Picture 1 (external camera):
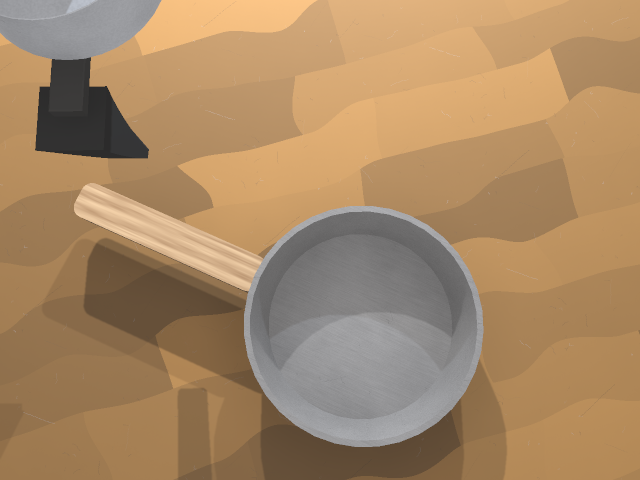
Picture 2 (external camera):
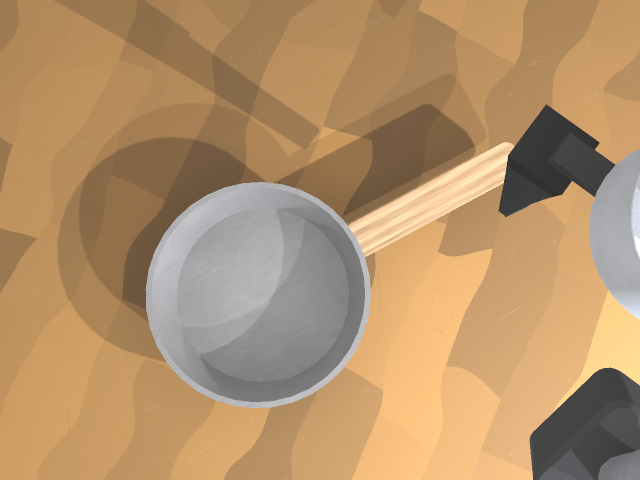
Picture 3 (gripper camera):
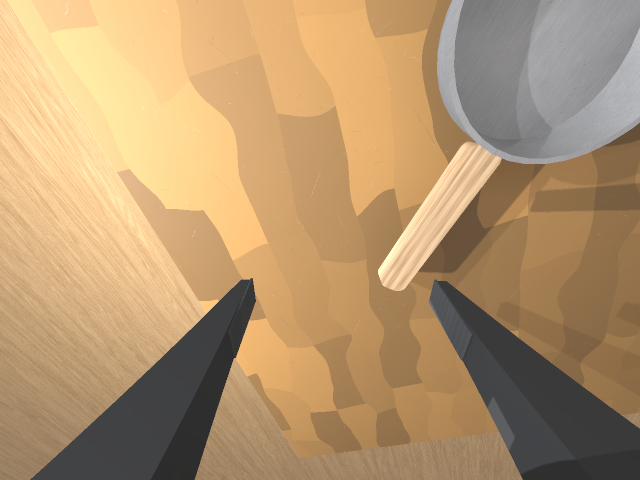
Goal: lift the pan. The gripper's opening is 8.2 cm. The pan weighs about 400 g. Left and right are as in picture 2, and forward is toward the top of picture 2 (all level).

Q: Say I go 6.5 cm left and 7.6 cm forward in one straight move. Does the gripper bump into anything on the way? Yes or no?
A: No
